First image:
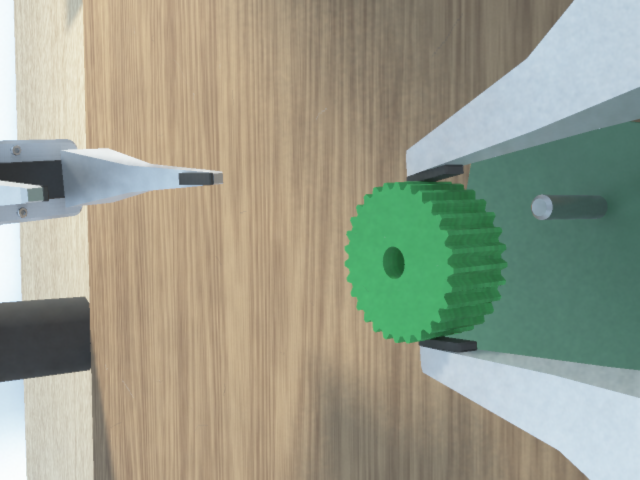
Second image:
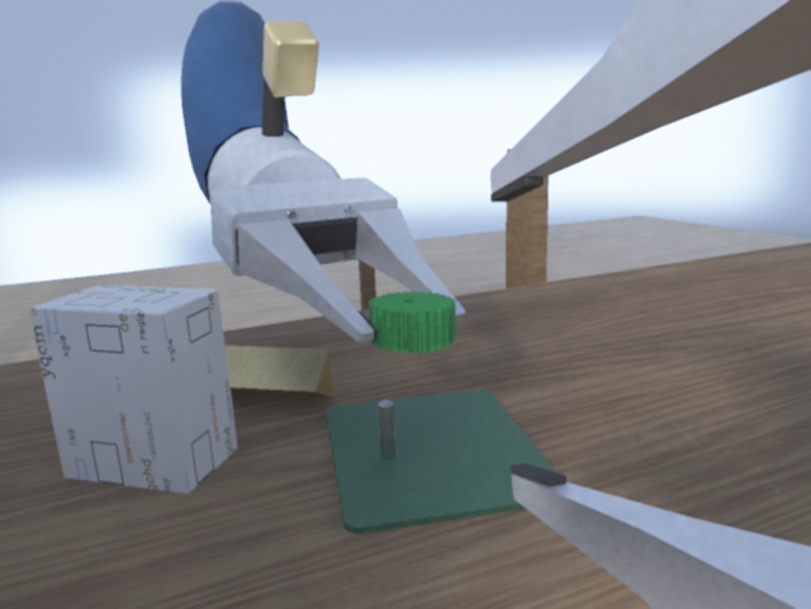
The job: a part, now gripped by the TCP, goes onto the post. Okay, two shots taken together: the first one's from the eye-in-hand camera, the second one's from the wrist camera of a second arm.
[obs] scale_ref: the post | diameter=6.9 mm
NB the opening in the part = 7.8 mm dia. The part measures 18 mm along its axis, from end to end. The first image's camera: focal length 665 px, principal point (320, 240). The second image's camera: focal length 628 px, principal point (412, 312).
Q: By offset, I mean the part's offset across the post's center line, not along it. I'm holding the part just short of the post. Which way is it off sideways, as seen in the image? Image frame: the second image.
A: Right.
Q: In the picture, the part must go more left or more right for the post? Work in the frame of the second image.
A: More left
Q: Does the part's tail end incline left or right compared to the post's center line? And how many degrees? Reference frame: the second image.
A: 1° right
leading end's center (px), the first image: (446, 257)
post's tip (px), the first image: (539, 207)
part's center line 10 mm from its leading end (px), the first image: (417, 260)
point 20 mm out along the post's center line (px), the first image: (489, 207)
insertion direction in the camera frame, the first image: [0.81, -0.03, 0.58]
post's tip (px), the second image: (385, 401)
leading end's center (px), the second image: (412, 339)
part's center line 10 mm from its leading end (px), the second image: (412, 317)
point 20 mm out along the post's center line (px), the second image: (383, 361)
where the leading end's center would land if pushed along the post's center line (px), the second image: (414, 400)
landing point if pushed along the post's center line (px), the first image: (522, 252)
